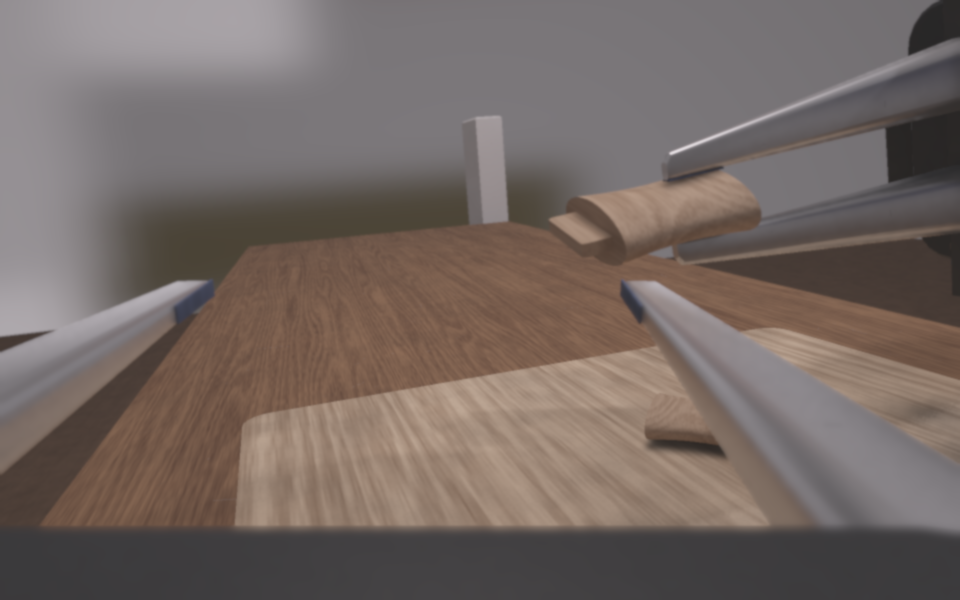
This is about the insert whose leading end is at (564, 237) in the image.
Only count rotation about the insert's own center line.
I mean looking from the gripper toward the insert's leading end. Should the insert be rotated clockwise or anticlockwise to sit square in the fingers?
Clockwise

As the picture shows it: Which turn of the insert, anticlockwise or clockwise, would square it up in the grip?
Anticlockwise
